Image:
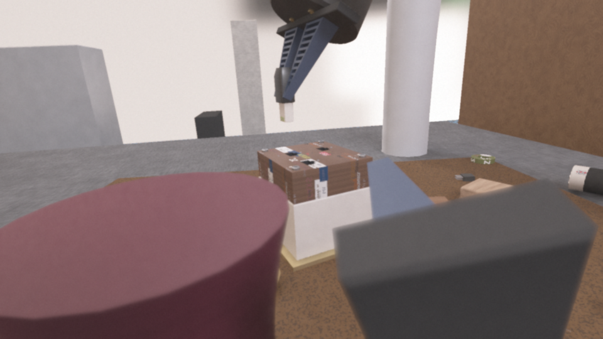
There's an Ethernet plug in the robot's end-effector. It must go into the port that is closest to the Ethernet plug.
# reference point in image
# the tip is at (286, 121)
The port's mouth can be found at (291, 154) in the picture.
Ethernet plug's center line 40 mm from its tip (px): (283, 69)
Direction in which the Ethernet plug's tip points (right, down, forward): [0.05, 0.95, 0.29]
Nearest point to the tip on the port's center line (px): (289, 122)
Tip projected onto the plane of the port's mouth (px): (288, 153)
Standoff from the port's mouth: 26 mm

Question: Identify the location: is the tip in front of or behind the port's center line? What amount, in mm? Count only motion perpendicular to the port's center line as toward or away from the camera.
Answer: Hard to tell from this view: probably between 1 mm behind and 15 mm behind. A closer look or another angle would help.

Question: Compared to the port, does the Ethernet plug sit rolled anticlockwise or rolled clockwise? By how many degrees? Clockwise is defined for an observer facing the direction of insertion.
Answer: Hard to tell from this view: probably between 23 degrees clockwise and 9 degrees anticlockwise. A closer look or another angle would help.

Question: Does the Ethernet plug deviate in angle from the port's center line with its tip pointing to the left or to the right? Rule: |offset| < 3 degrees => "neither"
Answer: neither

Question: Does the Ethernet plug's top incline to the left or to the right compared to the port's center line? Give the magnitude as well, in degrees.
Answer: 0 degrees

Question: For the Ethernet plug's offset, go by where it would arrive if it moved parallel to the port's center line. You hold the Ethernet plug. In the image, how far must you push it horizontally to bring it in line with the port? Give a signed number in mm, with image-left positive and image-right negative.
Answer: -2 mm

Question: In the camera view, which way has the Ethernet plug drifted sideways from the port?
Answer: To the left
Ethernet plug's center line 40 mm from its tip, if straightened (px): (283, 69)
